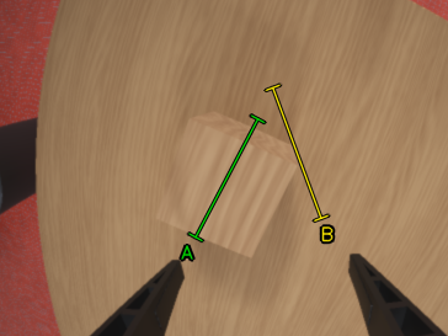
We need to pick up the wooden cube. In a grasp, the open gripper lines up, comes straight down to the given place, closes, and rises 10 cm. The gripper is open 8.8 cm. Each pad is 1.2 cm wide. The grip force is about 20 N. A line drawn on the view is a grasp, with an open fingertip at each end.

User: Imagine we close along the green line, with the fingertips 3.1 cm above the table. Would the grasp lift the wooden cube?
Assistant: Yes
